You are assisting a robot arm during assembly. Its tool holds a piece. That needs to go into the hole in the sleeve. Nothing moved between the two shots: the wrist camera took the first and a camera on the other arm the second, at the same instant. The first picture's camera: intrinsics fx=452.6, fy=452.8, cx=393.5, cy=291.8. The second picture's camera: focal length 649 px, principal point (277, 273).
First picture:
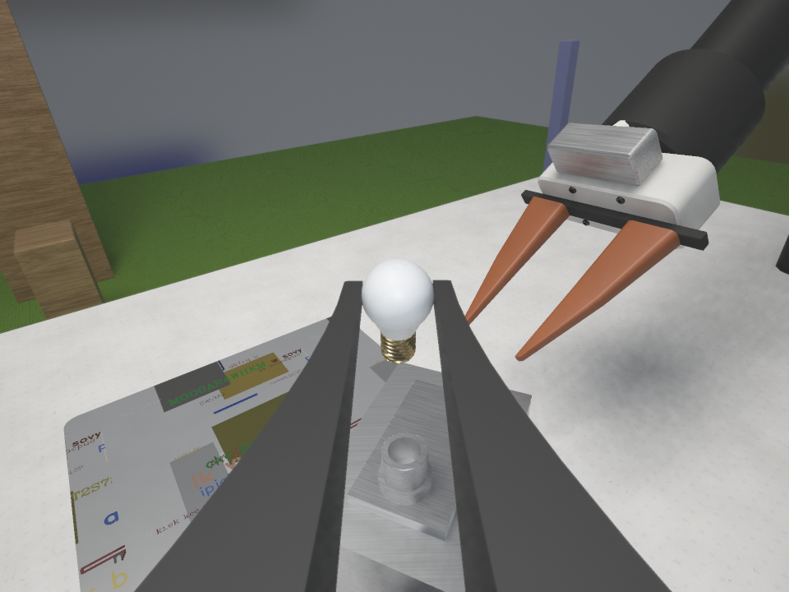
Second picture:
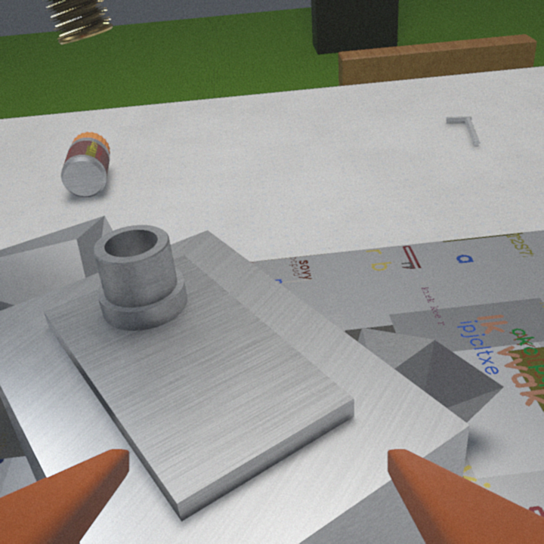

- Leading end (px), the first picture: (398, 350)
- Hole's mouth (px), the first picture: (404, 450)
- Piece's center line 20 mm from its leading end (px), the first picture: (397, 315)
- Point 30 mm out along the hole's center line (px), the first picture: (402, 402)
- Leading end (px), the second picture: (86, 35)
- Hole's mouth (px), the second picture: (131, 242)
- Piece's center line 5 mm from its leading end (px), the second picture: (78, 14)
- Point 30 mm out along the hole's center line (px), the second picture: (108, 144)
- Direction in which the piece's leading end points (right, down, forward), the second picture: [0.26, 0.85, 0.46]
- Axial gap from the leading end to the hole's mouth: 57.4 mm
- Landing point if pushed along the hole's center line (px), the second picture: (133, 241)
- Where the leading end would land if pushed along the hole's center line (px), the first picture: (402, 450)
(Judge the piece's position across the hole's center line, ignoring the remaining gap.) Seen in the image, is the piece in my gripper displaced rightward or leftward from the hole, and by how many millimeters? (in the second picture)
Rightward, 0.7 mm
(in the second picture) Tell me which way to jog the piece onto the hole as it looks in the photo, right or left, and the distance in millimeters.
Left, 0.7 millimeters
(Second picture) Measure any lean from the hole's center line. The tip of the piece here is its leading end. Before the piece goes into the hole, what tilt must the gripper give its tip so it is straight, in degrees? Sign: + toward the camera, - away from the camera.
-8°
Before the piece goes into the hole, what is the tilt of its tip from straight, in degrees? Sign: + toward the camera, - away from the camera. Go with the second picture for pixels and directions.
+8°
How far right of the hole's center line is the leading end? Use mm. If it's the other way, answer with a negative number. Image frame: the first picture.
-1.0
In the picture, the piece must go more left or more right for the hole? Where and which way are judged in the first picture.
More right
